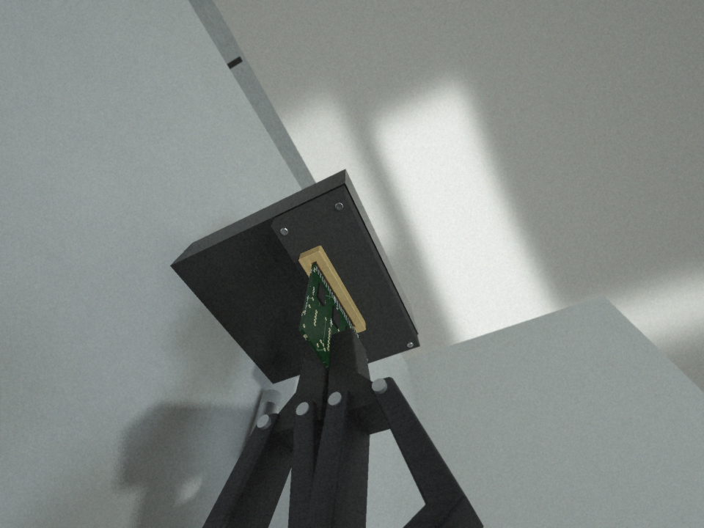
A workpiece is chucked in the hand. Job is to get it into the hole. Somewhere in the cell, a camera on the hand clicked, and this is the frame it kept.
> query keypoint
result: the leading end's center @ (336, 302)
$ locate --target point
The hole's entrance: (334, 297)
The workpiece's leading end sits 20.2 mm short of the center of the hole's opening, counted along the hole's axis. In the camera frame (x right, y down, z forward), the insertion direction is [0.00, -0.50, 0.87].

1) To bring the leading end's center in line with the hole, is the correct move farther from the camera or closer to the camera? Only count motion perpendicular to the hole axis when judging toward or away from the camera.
farther
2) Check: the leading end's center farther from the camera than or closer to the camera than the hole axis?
closer
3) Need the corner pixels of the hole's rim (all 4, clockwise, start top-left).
(310, 264), (315, 262), (355, 327), (350, 328)
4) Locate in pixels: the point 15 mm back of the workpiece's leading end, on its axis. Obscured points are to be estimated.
(335, 321)
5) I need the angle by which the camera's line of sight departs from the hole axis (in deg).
36
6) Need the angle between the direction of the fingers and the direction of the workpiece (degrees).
0
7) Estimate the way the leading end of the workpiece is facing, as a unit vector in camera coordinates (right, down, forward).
[0.00, -0.49, 0.87]
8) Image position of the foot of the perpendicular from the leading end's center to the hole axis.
(332, 320)
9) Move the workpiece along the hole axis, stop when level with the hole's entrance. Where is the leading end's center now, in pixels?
(337, 280)
